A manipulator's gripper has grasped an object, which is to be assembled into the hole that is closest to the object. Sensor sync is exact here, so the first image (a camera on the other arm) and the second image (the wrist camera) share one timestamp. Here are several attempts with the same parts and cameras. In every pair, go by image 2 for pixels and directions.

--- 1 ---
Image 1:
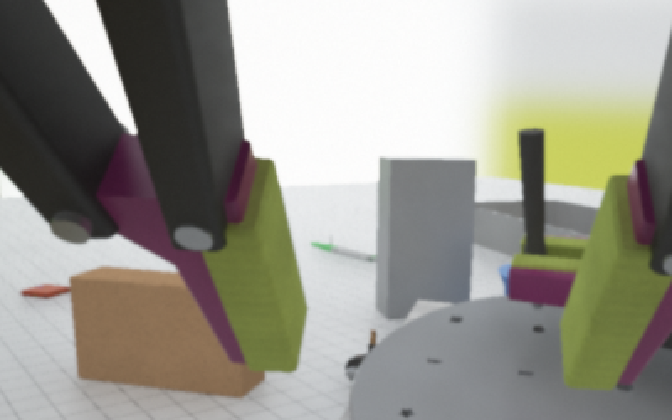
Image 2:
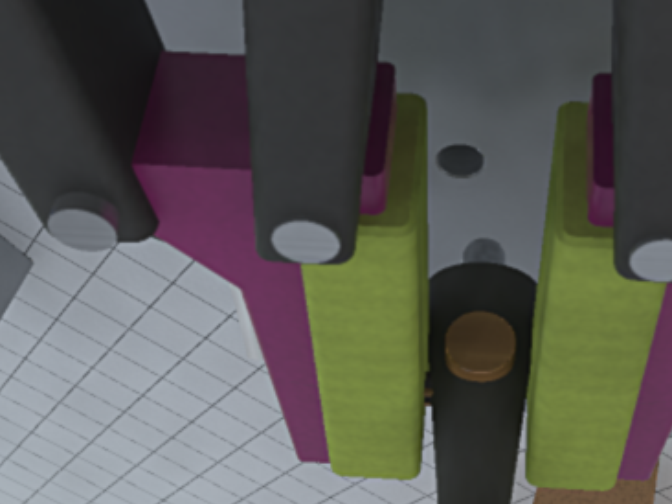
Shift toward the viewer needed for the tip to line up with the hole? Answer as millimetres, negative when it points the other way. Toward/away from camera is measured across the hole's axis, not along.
+0.6
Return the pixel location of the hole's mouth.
x=460, y=161
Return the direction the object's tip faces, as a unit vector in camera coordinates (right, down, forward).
[0.04, -0.86, 0.51]

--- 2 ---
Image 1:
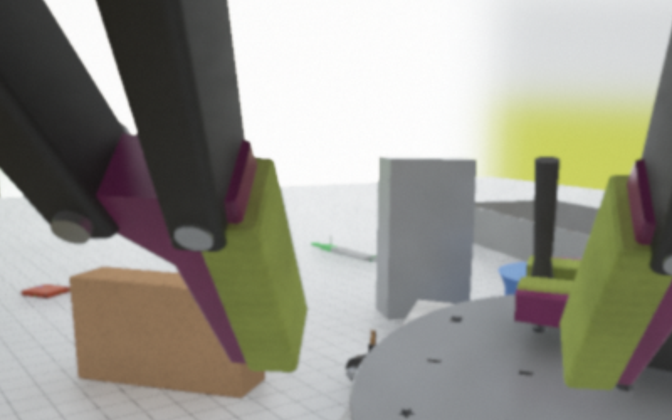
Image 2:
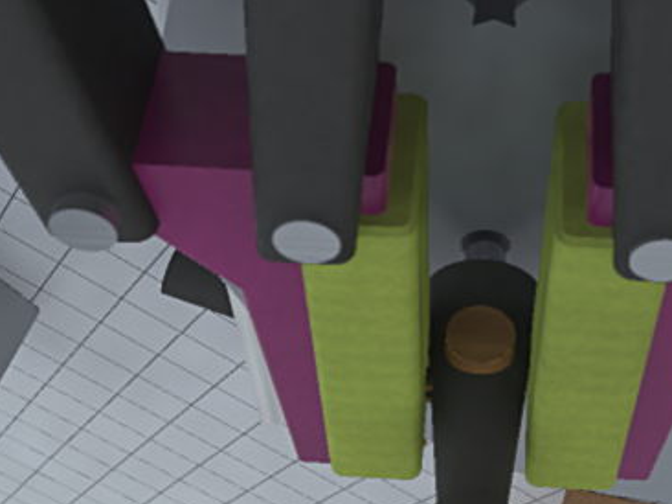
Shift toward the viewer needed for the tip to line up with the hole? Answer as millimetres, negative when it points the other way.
0.0
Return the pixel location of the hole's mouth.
x=485, y=246
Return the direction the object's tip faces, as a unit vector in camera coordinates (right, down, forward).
[0.05, -0.82, 0.56]

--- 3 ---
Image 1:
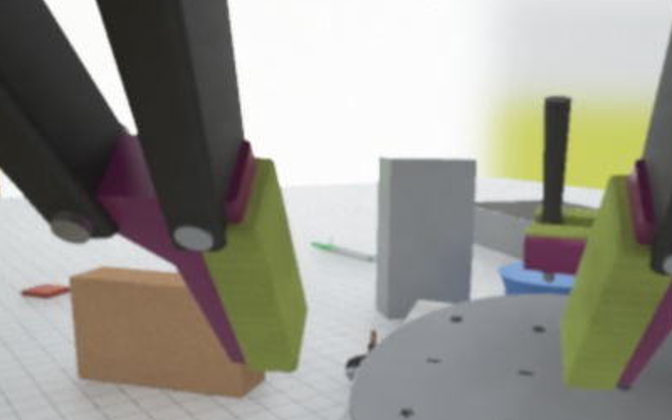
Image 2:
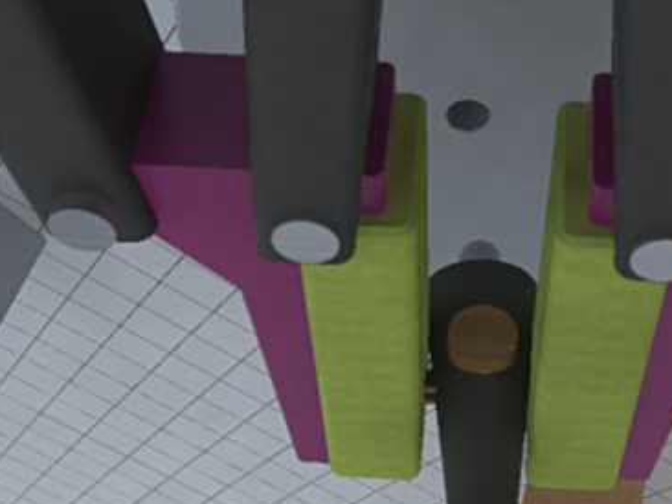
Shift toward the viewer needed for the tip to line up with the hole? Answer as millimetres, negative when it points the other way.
-2.6
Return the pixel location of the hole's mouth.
x=467, y=116
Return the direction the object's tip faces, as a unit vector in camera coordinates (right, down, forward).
[0.00, -0.82, 0.57]
